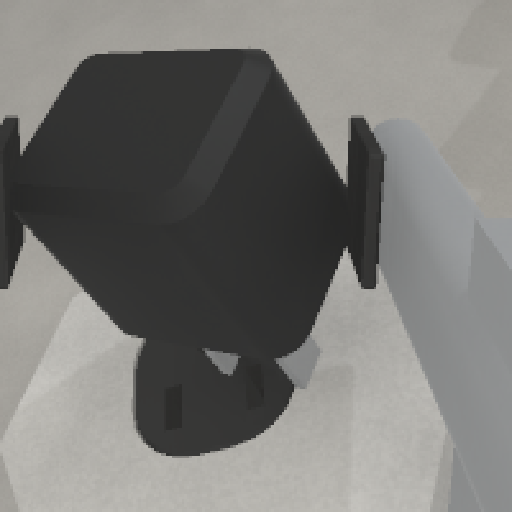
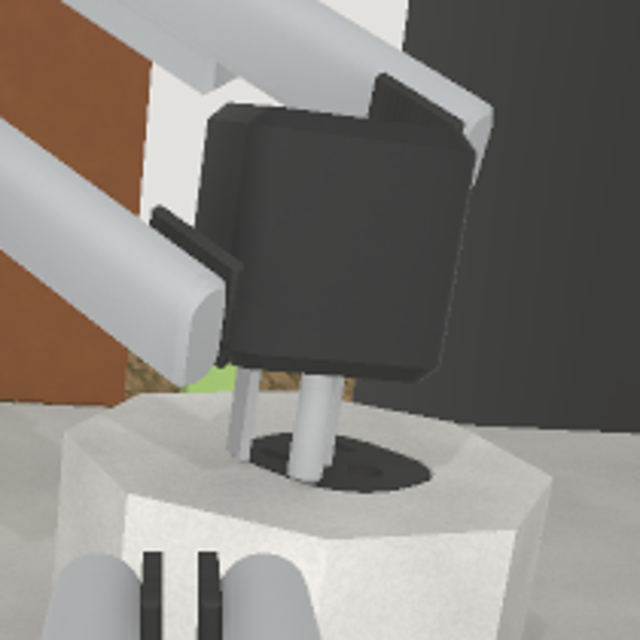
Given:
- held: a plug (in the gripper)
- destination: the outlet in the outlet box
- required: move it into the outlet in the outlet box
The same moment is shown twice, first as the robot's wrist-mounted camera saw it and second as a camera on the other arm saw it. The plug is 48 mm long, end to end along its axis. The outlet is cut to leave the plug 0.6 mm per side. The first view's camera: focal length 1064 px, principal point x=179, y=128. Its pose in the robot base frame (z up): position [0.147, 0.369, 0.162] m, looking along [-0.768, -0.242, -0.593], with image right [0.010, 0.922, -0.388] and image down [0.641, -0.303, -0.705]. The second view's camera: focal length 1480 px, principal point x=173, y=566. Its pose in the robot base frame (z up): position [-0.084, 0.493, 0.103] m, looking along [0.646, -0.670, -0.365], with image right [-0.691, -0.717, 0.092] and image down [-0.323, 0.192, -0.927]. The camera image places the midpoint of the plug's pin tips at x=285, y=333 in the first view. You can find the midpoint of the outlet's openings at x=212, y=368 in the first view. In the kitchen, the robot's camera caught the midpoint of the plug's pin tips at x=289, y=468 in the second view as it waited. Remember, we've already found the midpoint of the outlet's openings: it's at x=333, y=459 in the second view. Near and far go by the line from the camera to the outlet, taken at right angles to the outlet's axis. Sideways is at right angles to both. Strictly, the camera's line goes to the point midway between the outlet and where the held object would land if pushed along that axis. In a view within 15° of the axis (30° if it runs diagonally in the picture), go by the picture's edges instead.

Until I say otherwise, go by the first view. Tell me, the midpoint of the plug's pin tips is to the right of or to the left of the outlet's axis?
right
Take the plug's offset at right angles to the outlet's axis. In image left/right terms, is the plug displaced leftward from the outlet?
No
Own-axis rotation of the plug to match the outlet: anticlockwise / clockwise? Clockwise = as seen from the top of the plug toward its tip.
anticlockwise
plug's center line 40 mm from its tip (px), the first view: x=157, y=161
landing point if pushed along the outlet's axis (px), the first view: x=287, y=337
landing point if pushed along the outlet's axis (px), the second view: x=288, y=475
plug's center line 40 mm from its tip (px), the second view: x=332, y=181
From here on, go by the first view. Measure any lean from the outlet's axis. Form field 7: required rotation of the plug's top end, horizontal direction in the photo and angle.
Right, 5°
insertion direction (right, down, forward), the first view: [0.39, 0.71, 0.59]
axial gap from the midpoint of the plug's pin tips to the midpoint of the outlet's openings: 1.0 mm
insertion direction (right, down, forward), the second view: [-0.09, 0.93, 0.36]
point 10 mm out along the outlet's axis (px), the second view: x=342, y=394
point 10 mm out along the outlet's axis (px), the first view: x=186, y=328
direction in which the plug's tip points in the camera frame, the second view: [-0.12, 0.95, 0.29]
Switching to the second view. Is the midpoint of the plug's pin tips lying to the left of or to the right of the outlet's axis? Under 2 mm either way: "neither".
left
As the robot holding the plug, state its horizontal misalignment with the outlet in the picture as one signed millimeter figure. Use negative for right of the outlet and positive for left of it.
+6.1 mm
